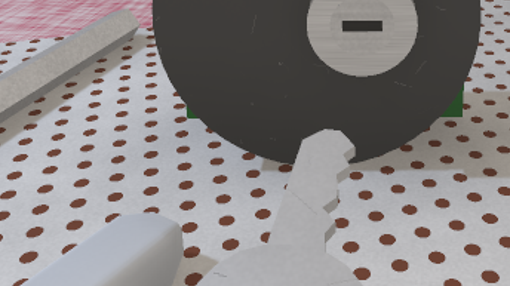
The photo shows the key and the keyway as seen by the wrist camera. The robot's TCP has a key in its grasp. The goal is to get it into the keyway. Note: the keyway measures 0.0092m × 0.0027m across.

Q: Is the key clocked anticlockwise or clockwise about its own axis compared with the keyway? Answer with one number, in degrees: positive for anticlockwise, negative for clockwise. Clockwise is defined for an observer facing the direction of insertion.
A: 0
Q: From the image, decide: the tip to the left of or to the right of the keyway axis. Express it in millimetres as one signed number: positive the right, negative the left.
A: -5.3
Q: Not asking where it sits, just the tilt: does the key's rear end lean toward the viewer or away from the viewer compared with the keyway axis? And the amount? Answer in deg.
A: away, 14°
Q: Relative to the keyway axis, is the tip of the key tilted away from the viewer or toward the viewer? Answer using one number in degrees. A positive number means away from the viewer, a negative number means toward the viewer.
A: -14
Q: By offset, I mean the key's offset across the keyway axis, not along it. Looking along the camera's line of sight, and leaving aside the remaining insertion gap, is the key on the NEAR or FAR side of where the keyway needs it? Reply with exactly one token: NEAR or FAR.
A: FAR
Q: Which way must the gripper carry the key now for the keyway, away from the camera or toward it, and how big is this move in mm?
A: Toward the camera, 2.2 mm.
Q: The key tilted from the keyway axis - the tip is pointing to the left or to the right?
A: right
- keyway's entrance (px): (362, 25)
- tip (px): (332, 134)
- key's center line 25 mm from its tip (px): (294, 264)
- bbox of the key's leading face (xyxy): [324, 129, 340, 140]
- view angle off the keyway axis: 22°
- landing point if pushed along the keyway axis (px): (339, 34)
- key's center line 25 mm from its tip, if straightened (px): (326, 234)
